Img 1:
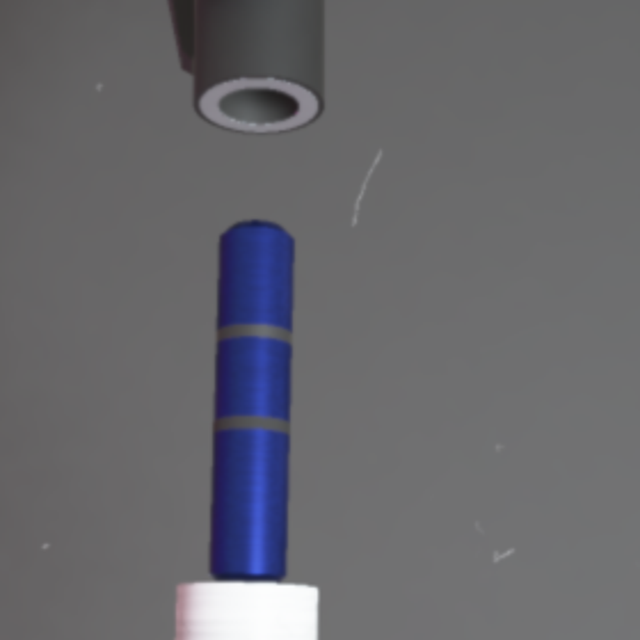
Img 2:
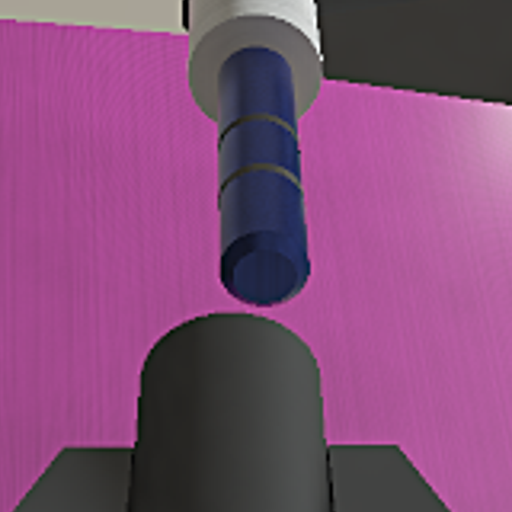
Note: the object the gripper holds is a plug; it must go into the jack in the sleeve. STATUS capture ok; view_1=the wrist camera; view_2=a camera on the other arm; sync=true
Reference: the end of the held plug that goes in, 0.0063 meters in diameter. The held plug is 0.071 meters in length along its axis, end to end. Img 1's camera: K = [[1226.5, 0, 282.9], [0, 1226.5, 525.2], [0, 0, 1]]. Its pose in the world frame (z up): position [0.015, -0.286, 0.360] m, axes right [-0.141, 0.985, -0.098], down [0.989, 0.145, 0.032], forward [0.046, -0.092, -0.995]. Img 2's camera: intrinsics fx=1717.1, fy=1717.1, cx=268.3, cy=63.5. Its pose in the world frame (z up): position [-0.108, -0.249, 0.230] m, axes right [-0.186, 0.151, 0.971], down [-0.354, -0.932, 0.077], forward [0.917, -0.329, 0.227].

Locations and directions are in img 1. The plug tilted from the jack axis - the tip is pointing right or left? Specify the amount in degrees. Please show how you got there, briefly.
Tip at (257, 229)
30 mm back along its center line: (247, 587)
If it were straight, that would be at (253, 587)
The difference has a component of 6.1 px left
At about 12.34 px/mm, that's 6.1 / 12.34 = 0.5 mm
Its rear end leans asin(0.5 / 30) = 1° that way, so its tip points right
Answer: 1° right
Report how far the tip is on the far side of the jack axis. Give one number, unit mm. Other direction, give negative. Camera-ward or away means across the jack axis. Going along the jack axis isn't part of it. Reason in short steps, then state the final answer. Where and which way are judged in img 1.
Img 1: tip at (257, 229), jack at (258, 106)
Img 2: tip at (265, 277), jack at (230, 385)
Let g be the gap along the axis, d the offset away from img 1's camera, and s the offset to the right in img 1
s ≈ 0.0 mm
In img 1 it looks 9.7 mm out along the axis: 0.9 g + 0.43 d = 9.7
In img 2 it looks 2.4 mm across the axis (right is positive): -1.0 d + 0.05 s = 2.4
Solving: g = 11.9 mm, d = -2.4 mm
Answer: -2.4
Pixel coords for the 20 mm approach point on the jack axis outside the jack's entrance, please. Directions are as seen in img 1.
(256, 331)
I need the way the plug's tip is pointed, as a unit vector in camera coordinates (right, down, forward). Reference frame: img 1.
[0.02, -0.99, 0.10]
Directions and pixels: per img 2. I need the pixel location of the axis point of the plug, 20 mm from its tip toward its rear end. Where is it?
(258, 133)
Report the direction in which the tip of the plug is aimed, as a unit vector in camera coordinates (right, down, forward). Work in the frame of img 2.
[0.03, 0.46, -0.89]
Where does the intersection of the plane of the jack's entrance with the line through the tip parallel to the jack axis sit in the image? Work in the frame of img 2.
(268, 387)
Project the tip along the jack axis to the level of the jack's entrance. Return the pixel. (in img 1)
(258, 93)
